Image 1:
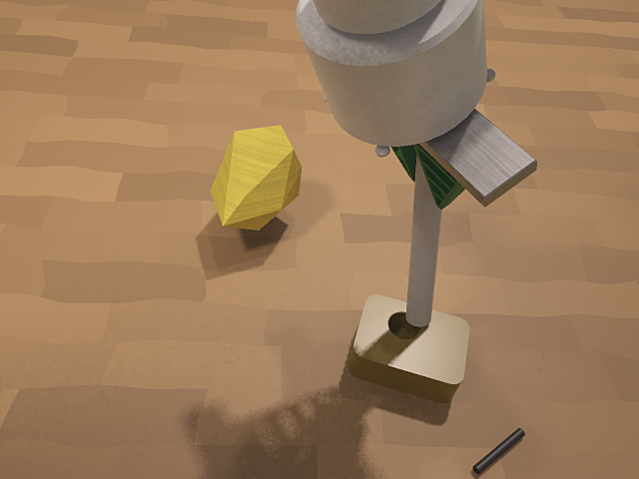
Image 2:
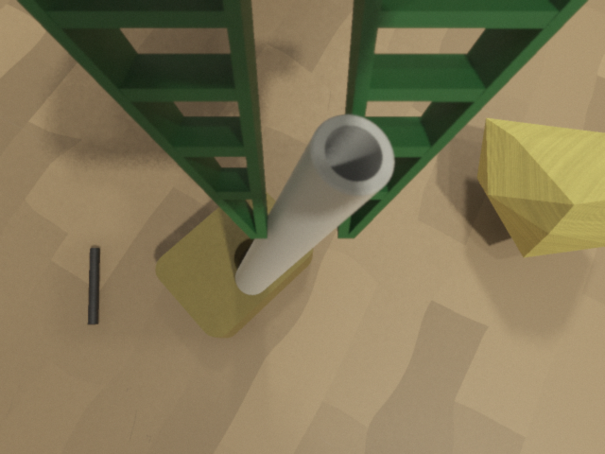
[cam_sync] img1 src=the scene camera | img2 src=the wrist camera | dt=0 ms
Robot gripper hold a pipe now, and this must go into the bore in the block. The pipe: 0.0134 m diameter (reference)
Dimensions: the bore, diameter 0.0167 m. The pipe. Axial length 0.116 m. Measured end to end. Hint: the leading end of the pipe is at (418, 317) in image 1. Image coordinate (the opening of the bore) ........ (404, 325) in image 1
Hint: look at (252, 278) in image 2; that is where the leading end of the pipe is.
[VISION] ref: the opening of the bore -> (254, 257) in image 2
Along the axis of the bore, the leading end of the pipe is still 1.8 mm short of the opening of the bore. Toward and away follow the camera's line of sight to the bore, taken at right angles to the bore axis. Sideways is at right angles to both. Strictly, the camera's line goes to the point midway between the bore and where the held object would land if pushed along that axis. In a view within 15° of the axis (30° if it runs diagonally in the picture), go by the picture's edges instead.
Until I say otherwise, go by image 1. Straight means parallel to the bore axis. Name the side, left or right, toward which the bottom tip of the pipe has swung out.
right
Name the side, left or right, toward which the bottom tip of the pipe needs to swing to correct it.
left
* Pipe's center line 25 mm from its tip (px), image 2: (261, 266)
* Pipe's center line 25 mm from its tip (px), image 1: (421, 281)
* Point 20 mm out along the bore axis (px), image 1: (412, 302)
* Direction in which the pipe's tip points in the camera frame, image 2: [-0.24, 0.27, 0.93]
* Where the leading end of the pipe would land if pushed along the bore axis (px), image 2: (252, 278)
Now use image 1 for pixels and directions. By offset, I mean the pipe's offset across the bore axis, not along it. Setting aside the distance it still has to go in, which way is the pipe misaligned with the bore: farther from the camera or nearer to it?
Farther
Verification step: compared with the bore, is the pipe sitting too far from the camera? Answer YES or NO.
YES
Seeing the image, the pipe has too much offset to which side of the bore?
The right
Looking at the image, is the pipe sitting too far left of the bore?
No
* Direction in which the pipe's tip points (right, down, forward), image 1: [0.04, 0.80, 0.59]
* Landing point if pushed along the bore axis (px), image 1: (417, 319)
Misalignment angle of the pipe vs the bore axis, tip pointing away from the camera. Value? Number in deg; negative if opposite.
-8
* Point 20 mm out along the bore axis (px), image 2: (248, 246)
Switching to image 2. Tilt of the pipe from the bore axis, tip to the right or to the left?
Left
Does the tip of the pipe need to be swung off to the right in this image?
Yes.
